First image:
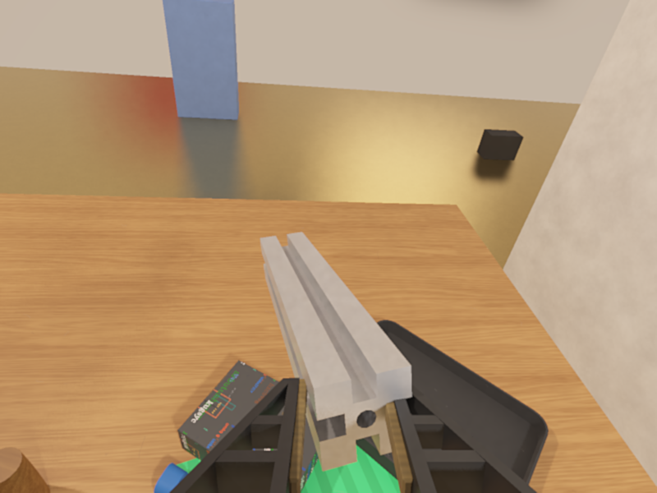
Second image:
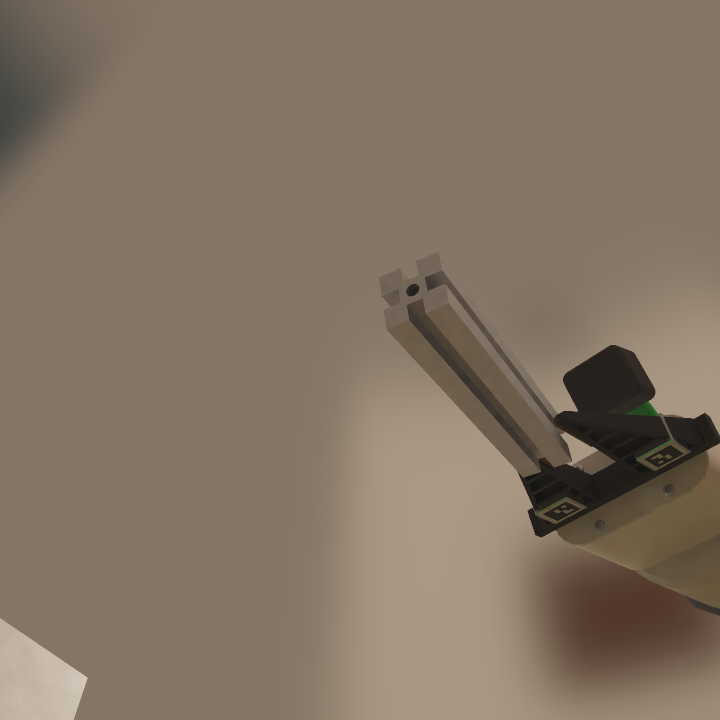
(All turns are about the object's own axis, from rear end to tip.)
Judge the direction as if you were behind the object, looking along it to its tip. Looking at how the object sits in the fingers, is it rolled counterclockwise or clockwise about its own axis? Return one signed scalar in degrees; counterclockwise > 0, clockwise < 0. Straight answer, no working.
5

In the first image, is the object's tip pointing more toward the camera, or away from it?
away
